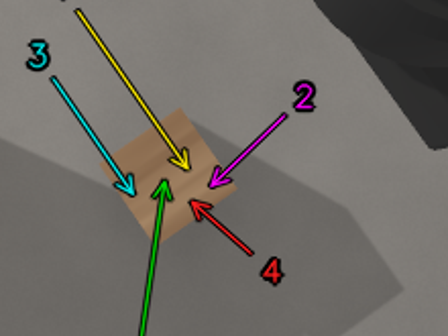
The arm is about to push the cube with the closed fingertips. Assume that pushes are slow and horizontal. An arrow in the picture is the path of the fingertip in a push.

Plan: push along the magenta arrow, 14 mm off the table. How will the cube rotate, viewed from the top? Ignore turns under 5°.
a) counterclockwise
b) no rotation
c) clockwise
c
